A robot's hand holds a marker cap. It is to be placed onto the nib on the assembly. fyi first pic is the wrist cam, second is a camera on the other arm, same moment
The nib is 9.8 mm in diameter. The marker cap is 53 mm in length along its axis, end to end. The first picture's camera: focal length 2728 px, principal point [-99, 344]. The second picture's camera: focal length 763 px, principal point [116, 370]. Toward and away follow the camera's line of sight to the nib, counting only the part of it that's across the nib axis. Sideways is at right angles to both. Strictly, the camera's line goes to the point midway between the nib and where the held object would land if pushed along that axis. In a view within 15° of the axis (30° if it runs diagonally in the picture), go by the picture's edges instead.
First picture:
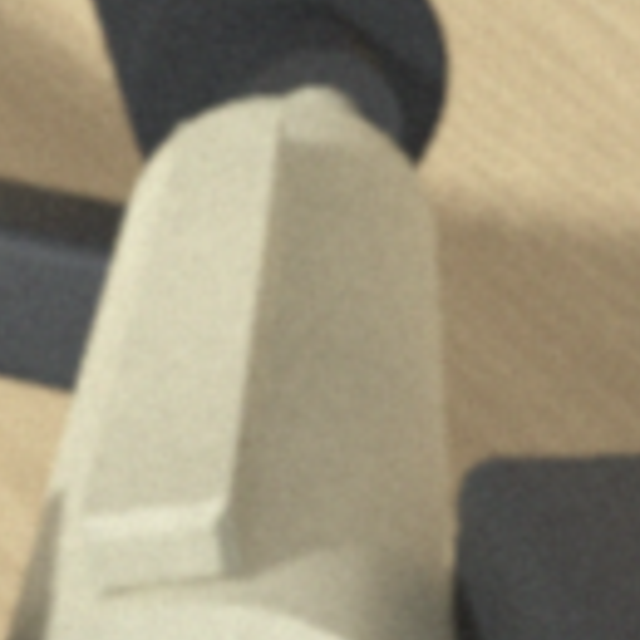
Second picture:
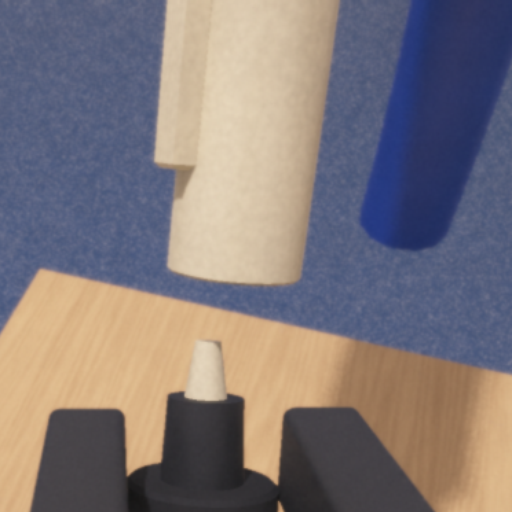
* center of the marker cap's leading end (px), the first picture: [279, 244]
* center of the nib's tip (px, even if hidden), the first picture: [334, 170]
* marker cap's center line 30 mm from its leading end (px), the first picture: [248, 506]
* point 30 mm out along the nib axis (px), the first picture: [455, 393]
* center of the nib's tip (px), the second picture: [208, 341]
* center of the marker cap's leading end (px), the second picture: [232, 273]
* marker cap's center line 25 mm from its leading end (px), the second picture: [261, 21]
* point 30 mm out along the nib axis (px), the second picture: [221, 65]
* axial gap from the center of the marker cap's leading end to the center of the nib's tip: 7.7 mm
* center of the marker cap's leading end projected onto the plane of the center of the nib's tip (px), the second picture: [229, 344]
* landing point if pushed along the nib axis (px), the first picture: [257, 195]

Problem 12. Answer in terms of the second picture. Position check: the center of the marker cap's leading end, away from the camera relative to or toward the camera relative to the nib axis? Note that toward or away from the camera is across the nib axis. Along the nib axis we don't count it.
toward

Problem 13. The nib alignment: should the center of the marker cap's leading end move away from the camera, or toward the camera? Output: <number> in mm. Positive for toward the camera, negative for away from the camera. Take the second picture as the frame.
-3.1

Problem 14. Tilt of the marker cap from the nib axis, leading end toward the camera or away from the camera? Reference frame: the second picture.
away

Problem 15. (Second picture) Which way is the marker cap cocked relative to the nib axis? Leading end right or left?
left
